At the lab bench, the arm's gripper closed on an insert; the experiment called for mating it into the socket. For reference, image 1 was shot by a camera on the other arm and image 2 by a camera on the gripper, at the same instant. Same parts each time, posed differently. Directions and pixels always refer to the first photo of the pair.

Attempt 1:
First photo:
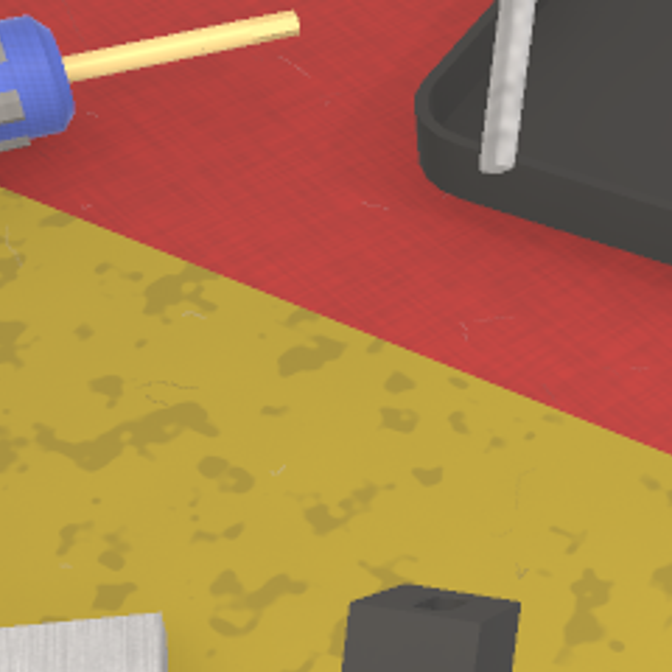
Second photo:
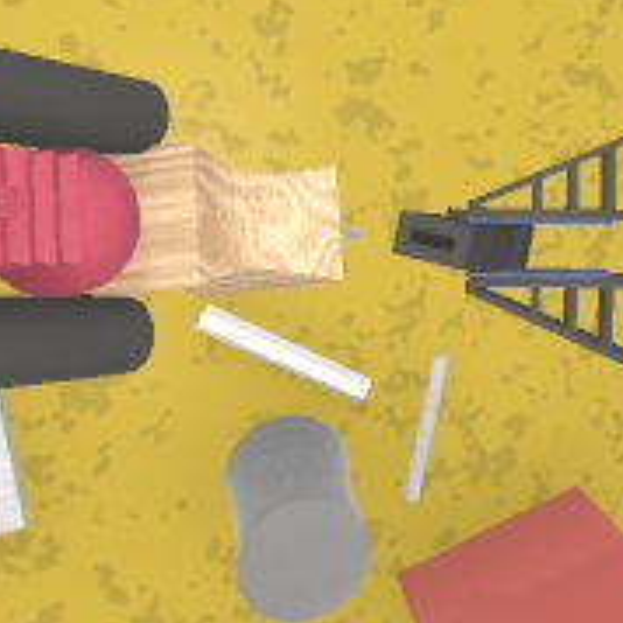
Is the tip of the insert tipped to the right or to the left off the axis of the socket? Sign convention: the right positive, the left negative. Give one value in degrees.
0
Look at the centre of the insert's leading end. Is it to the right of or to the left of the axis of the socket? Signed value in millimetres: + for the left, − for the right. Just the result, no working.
0.0
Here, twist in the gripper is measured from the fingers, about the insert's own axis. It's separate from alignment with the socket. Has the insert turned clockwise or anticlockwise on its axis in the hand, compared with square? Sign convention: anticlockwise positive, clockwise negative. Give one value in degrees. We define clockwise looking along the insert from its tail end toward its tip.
8
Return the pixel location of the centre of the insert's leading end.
[495, 169]
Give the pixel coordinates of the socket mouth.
[440, 601]
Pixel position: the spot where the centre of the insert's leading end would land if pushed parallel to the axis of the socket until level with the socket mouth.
[440, 602]

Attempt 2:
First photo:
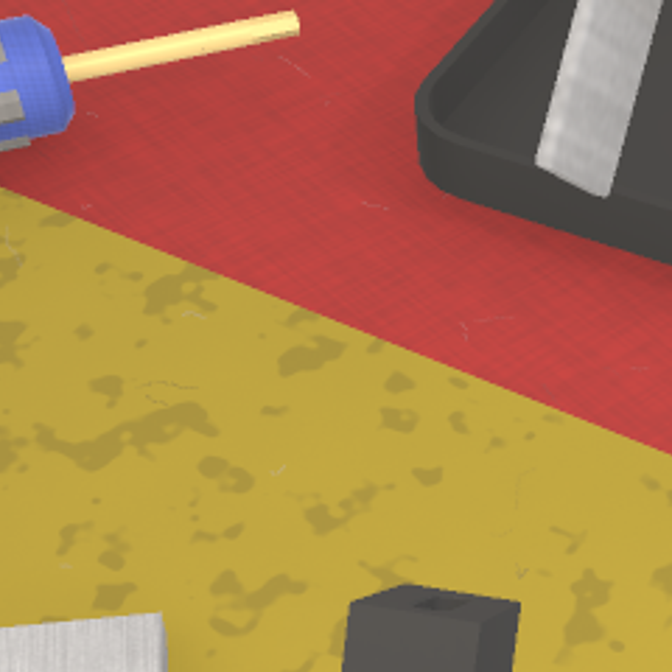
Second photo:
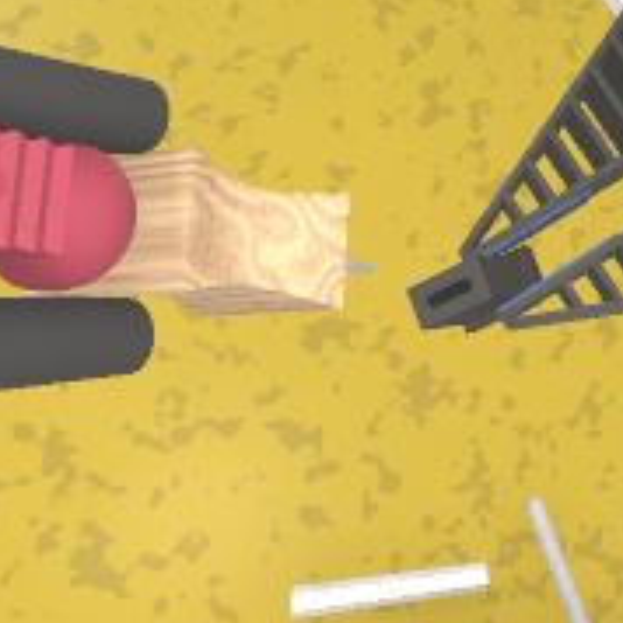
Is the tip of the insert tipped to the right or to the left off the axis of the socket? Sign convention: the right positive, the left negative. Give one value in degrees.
-8
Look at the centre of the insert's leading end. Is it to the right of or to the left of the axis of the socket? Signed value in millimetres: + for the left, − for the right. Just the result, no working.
-4.6
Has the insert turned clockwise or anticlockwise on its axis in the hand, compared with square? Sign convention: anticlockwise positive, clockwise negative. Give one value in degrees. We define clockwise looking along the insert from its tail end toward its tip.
6
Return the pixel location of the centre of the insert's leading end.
[572, 181]
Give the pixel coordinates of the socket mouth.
[440, 601]
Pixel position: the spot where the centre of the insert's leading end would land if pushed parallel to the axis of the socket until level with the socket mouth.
[513, 614]
